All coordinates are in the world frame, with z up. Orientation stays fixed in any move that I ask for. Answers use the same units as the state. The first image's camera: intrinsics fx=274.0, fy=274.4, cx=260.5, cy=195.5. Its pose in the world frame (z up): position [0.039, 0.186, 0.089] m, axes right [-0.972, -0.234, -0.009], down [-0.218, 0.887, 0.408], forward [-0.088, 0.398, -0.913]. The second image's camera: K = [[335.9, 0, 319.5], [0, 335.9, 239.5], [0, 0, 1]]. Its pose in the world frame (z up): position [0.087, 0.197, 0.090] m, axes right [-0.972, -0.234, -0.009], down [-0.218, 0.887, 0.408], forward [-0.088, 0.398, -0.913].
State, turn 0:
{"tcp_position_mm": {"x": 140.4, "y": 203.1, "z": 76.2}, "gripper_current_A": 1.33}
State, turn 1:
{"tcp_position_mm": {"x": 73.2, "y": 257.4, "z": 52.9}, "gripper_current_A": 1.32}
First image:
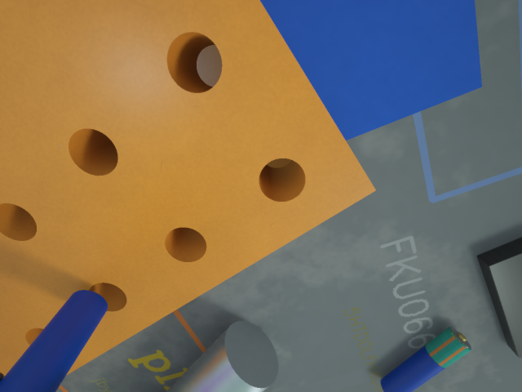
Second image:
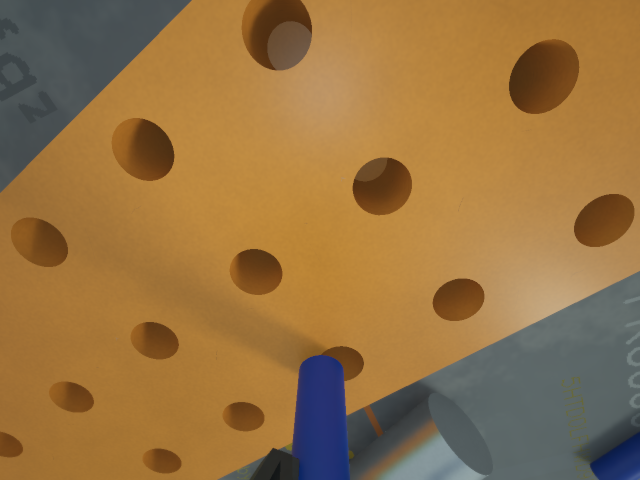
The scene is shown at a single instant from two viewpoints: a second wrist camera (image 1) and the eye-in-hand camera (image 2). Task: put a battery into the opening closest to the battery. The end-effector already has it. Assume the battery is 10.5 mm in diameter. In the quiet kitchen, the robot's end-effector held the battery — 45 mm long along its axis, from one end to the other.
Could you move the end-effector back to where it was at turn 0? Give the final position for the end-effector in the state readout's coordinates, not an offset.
{"x": 140.4, "y": 203.1, "z": 76.2}
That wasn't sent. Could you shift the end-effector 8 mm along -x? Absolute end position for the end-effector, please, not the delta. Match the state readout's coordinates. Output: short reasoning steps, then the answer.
Now at {"x": 73.2, "y": 257.4, "z": 52.9}
Move by {"x": -8.0, "y": 0.0, "z": 0.0}
x: 73.2 - 8.0 = 65.2
y: 257.4 + 0.0 = 257.4
z: 52.9 + 0.0 = 52.9
Answer: {"x": 65.2, "y": 257.4, "z": 52.9}
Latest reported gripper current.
1.32 A
